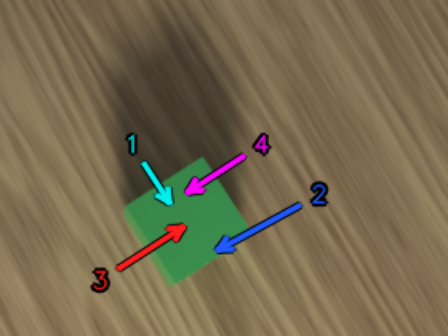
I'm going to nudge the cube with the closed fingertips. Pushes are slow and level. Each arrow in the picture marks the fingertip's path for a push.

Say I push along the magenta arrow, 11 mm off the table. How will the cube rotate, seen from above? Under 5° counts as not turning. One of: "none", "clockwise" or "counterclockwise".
counterclockwise
